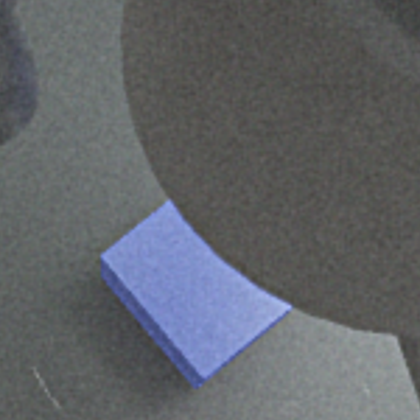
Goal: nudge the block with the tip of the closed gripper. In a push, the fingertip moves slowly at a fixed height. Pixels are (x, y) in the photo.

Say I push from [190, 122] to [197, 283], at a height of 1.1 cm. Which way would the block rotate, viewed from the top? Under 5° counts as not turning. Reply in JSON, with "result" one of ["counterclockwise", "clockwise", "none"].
{"result": "none"}

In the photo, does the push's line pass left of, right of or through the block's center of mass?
Through it

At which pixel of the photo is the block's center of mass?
[196, 286]

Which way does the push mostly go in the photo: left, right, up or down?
down
